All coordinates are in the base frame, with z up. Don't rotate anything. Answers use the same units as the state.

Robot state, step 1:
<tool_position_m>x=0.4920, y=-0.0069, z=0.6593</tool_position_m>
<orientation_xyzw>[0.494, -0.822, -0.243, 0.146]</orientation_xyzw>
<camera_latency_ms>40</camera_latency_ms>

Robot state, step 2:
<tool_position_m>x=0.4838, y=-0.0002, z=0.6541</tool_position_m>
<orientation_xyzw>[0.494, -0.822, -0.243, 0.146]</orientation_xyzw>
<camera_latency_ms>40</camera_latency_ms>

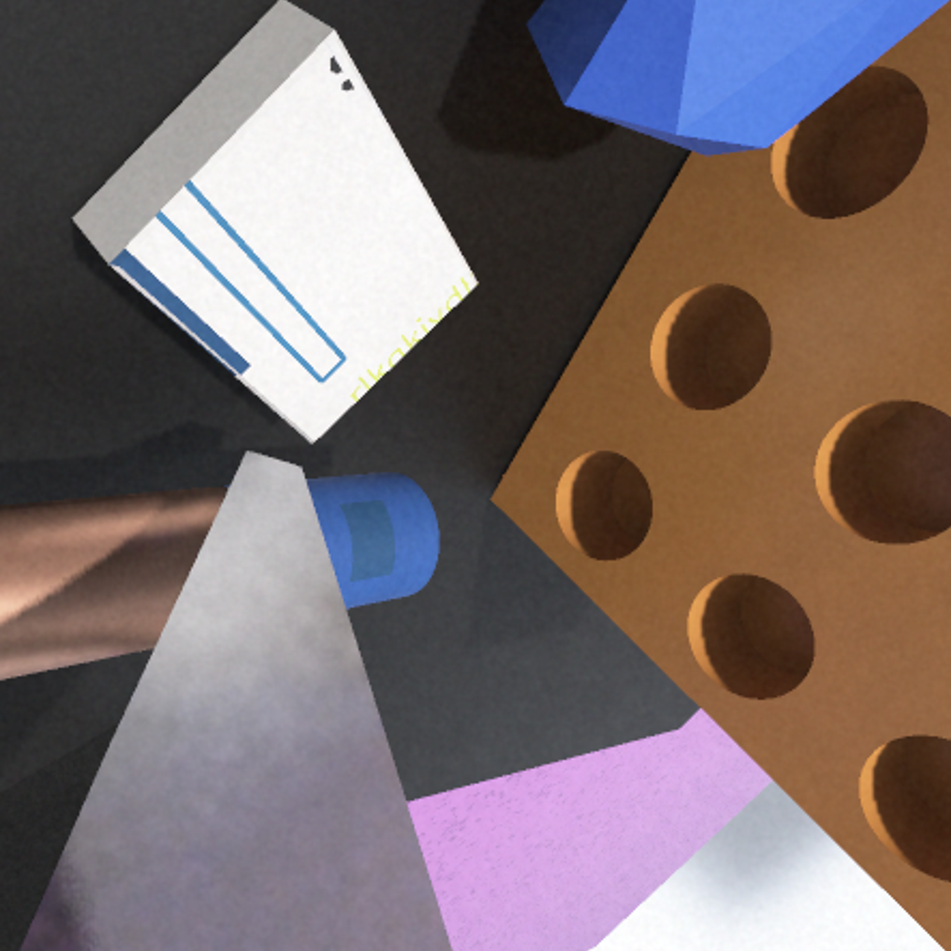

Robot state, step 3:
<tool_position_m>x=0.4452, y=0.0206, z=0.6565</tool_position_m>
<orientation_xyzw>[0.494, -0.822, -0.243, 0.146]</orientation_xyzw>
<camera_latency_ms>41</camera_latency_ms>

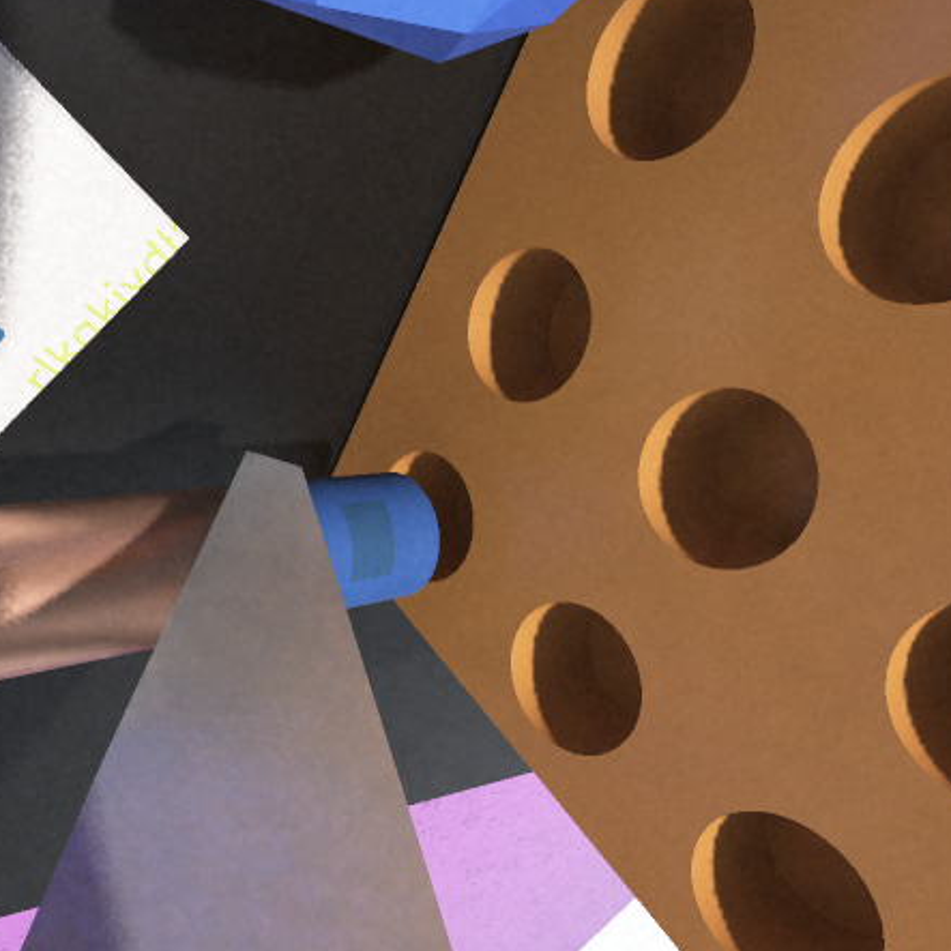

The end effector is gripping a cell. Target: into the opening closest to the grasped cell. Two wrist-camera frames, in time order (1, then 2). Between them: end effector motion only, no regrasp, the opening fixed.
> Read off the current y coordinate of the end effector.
0.0206
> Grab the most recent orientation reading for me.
[0.494, -0.822, -0.243, 0.146]
